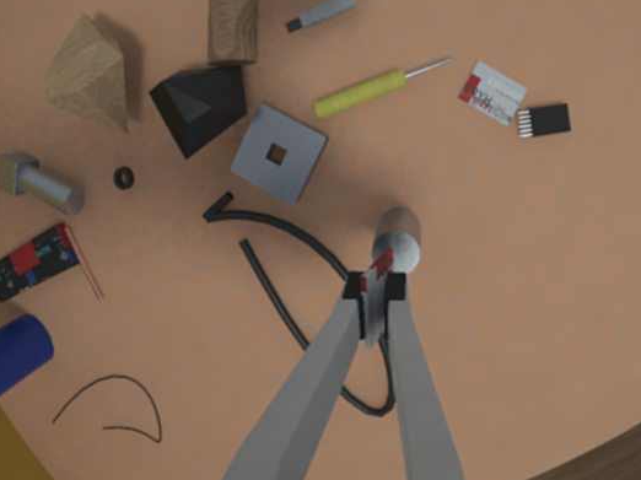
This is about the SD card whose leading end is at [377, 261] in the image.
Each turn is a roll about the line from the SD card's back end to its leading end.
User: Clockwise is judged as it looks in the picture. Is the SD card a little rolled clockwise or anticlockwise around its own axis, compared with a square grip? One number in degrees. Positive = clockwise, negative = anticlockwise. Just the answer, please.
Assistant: 19
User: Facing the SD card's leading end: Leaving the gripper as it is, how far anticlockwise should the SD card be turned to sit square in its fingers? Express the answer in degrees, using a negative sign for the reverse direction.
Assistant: 19
